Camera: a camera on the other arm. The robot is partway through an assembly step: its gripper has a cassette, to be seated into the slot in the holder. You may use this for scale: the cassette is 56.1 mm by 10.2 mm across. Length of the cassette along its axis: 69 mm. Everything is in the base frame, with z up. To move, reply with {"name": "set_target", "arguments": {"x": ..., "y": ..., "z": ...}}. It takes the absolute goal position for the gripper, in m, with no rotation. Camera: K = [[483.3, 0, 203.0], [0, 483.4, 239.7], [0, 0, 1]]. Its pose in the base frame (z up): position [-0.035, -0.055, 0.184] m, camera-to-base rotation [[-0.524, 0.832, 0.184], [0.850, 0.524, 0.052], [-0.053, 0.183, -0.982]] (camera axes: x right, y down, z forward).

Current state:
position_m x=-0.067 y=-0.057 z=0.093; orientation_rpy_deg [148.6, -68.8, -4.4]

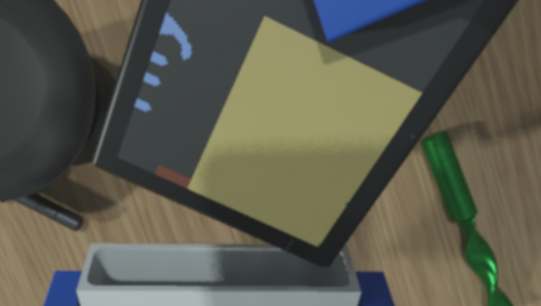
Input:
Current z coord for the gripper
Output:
0.093

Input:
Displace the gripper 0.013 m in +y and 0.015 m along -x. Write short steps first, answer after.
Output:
Now at x=-0.067 y=-0.057 z=0.093
Move by x=-0.015 y=0.013 z=0.000
x: -0.067 - 0.015 = -0.082
y: -0.057 + 0.013 = -0.044
z: 0.093 + 0.000 = 0.093
So: {"name": "set_target", "arguments": {"x": -0.082, "y": -0.044, "z": 0.093}}

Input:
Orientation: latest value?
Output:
[148.6, -68.8, -4.4]

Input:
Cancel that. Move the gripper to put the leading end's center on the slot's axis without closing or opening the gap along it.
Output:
{"name": "set_target", "arguments": {"x": -0.065, "y": -0.054, "z": 0.099}}
